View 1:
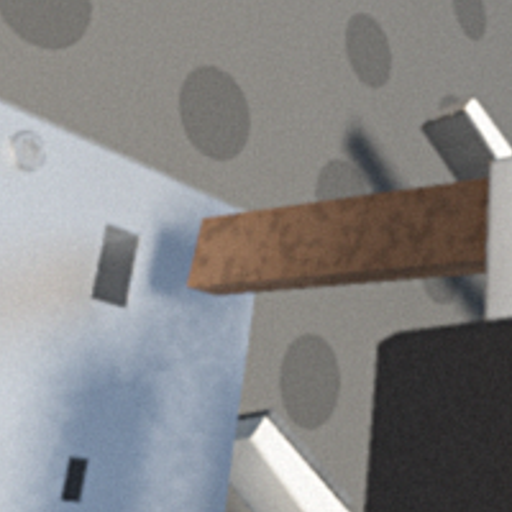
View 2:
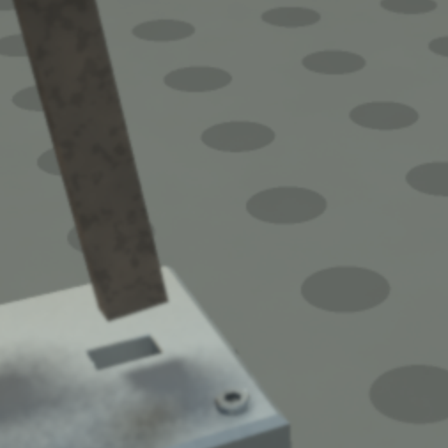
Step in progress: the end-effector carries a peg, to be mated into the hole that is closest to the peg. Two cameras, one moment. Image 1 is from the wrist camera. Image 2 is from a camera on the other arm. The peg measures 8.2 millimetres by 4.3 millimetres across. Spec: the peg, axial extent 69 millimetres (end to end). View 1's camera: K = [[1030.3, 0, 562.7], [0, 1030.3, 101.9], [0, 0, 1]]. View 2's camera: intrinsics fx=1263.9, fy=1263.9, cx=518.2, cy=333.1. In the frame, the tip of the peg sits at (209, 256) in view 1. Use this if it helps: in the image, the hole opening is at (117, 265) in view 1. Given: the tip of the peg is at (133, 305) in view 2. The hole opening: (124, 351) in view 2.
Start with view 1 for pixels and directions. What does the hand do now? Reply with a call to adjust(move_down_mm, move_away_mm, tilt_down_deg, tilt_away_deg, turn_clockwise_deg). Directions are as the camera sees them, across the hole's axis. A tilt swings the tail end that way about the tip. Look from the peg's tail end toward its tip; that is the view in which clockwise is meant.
adjust(-0.9, -4.4, -3, 6, 0)
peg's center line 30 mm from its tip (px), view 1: (408, 234)
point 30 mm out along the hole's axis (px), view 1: (323, 227)
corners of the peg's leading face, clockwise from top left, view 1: (202, 217), (230, 228), (215, 296), (186, 286)
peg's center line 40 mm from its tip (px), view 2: (56, 7)
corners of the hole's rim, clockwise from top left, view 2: (86, 350), (150, 334), (162, 352), (97, 369)
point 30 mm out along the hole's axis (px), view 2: (97, 153)
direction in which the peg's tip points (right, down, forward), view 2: [0.06, 0.84, 0.53]
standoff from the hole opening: 10 mm
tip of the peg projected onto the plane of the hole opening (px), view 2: (141, 366)
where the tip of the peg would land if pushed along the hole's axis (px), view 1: (147, 268)
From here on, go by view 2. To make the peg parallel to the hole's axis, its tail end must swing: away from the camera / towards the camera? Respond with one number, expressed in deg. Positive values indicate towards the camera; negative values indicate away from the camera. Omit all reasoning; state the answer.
3
